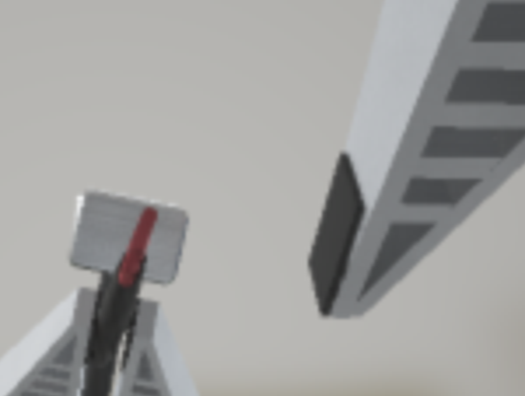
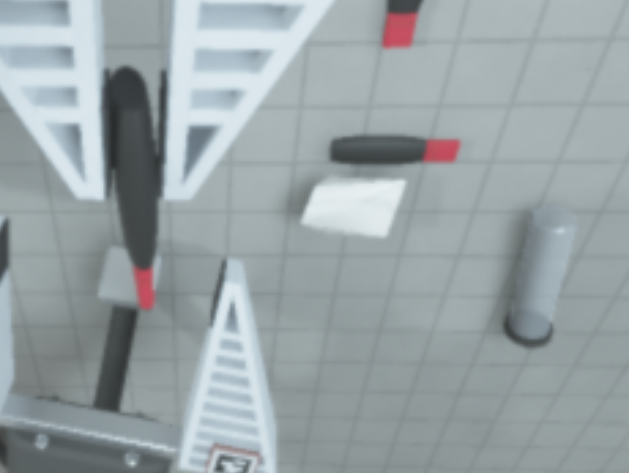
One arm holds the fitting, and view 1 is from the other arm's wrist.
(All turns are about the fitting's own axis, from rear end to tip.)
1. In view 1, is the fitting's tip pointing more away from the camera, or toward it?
Toward

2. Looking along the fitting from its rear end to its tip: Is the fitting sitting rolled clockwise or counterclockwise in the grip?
Counterclockwise
